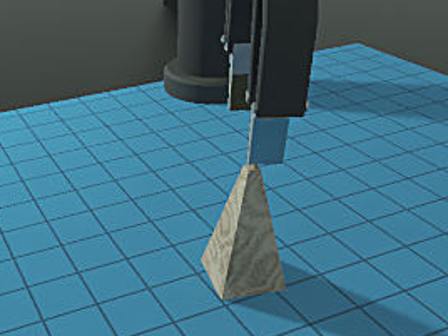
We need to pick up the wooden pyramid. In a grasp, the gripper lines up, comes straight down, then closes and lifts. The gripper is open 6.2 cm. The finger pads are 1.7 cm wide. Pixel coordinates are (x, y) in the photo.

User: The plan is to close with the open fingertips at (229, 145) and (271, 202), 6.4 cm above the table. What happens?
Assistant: It's held firmly, and lifts cleanly.
